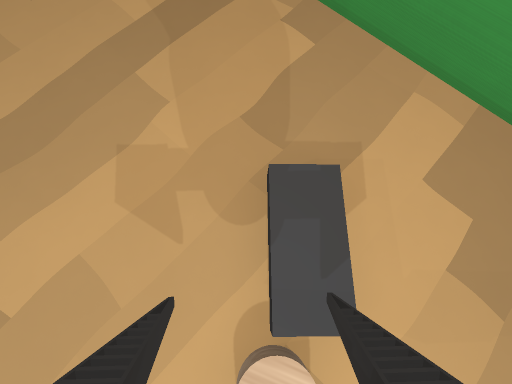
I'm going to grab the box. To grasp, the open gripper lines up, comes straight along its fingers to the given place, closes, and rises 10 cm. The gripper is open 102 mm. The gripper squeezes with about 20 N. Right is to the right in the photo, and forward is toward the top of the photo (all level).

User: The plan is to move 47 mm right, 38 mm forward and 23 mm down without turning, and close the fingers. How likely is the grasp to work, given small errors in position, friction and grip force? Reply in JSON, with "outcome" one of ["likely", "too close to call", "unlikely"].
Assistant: {"outcome": "likely"}
